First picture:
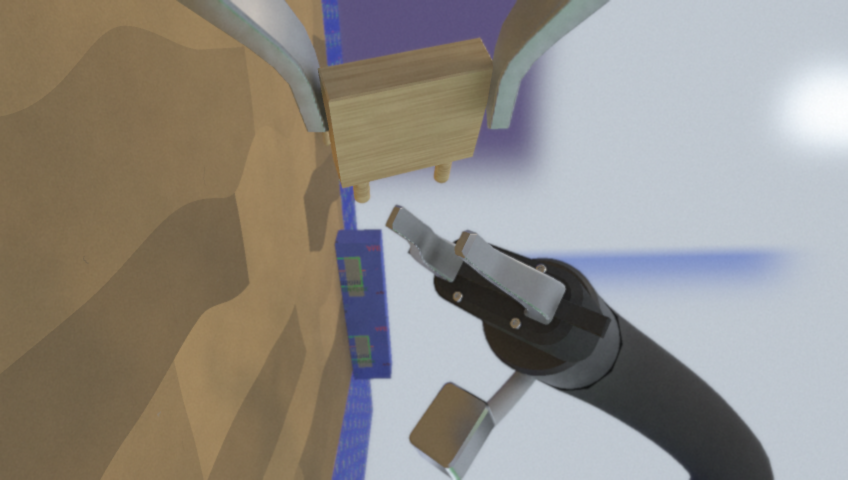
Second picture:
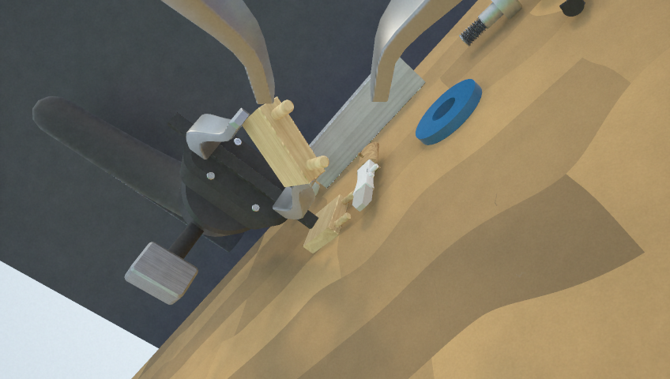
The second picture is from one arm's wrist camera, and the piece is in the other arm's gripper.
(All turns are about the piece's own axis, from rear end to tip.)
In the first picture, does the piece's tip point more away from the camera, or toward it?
Away
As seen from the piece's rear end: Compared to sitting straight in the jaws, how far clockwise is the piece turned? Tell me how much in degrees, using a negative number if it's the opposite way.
-17.9
